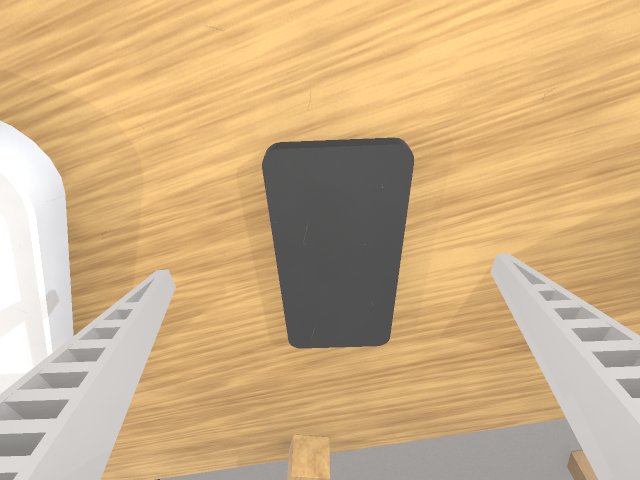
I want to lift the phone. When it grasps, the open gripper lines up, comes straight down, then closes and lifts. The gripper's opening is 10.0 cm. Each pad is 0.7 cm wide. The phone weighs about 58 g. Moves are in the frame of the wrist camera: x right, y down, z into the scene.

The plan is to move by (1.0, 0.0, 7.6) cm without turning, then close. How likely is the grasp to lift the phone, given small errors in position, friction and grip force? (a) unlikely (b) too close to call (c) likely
c
